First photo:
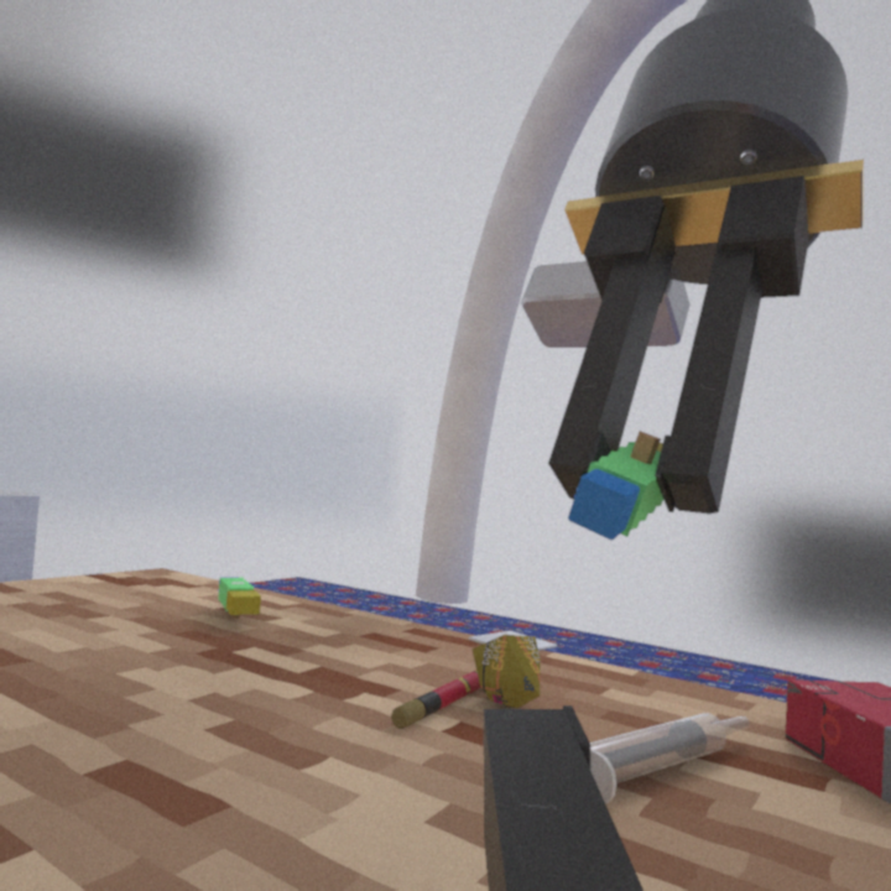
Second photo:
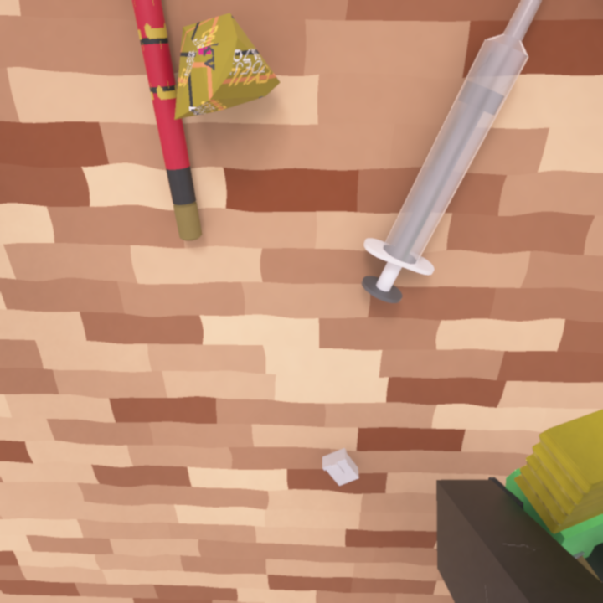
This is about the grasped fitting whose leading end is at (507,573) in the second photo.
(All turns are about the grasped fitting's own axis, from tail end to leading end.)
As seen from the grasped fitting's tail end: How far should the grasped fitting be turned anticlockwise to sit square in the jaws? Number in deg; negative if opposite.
-19
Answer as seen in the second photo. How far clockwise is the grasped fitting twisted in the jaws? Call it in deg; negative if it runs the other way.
-19
